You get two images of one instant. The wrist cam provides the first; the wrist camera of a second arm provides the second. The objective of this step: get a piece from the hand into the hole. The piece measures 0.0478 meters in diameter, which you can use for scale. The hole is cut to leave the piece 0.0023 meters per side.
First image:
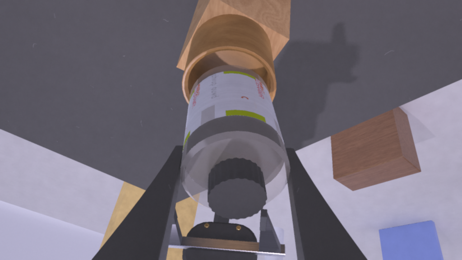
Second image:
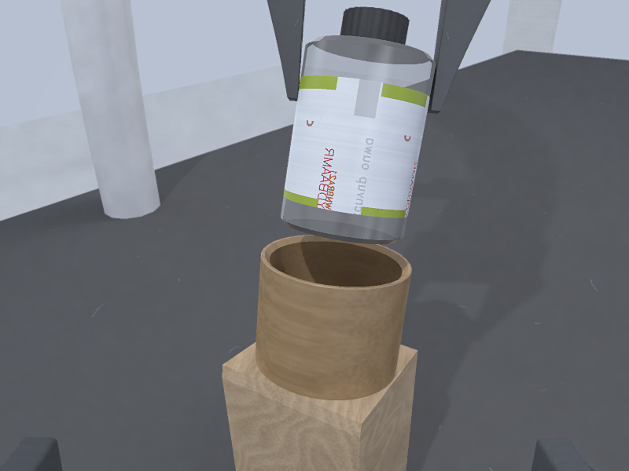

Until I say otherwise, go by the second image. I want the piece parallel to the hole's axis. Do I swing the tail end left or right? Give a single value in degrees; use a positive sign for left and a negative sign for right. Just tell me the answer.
3

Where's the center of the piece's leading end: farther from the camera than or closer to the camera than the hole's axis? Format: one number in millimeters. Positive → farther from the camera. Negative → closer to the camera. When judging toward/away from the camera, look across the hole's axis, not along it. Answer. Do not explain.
0

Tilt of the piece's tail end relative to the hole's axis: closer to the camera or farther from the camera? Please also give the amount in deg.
farther, 8 degrees

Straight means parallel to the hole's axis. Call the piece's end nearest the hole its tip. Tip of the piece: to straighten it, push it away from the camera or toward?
Away
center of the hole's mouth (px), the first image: (229, 89)
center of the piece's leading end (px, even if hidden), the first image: (229, 100)
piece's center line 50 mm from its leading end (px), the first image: (233, 153)
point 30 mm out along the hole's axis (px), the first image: (227, 120)
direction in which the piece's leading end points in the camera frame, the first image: [-0.04, -0.58, 0.82]
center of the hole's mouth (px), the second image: (336, 257)
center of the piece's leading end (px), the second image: (340, 230)
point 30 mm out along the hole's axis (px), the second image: (344, 183)
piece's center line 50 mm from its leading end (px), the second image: (362, 99)
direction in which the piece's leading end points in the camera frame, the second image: [-0.15, 0.97, 0.17]
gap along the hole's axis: 11 mm
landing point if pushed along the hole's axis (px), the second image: (338, 258)
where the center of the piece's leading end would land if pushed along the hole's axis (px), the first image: (230, 89)
